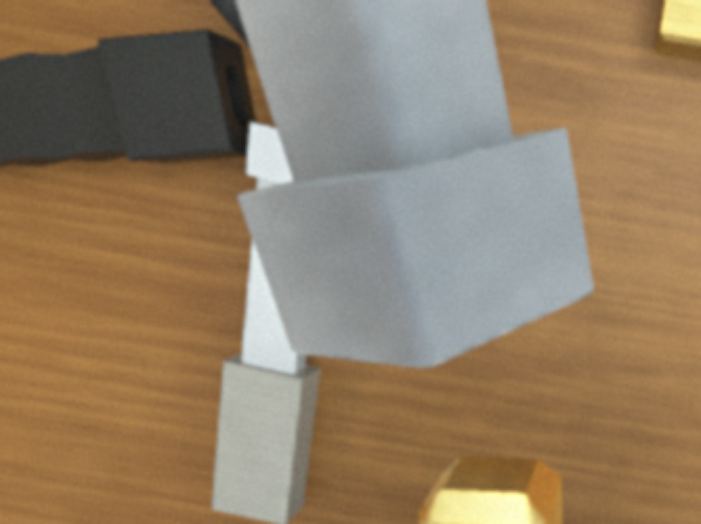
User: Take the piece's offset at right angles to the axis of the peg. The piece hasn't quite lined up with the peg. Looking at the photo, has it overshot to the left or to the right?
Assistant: It has overshot to the left.

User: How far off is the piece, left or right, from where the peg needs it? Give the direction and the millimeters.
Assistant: 3 mm left

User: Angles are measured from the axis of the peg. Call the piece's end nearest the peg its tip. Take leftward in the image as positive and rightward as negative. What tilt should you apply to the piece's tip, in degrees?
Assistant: 10°

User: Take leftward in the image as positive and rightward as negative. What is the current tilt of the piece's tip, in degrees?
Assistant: -10°

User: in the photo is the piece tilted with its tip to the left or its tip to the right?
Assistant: right

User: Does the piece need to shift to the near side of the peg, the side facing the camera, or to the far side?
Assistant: near

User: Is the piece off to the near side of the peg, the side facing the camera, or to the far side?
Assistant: far

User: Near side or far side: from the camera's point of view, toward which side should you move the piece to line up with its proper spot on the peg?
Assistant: Near side

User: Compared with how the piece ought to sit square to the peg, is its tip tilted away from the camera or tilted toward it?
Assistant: Toward it

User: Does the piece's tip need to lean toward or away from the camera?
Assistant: It needs to lean away from the camera.

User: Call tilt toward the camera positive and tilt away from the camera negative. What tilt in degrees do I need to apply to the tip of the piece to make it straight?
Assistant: -2°
